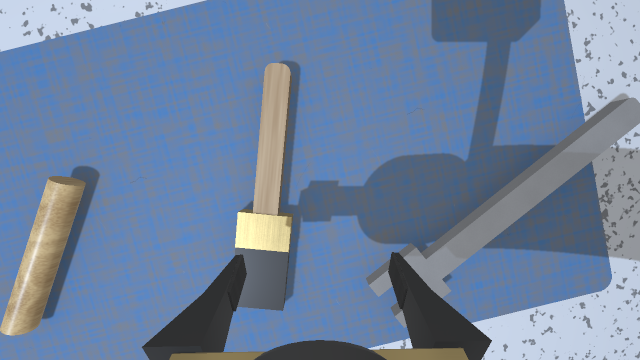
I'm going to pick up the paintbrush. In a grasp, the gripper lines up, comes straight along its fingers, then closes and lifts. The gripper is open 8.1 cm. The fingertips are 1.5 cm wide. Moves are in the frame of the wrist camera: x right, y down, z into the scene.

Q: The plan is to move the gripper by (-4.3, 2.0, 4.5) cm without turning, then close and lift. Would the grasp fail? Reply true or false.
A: false

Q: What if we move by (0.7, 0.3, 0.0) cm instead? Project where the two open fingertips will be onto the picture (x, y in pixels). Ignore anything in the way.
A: (258, 269) and (402, 267)

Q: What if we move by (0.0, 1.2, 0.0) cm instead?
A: (245, 285) and (389, 283)
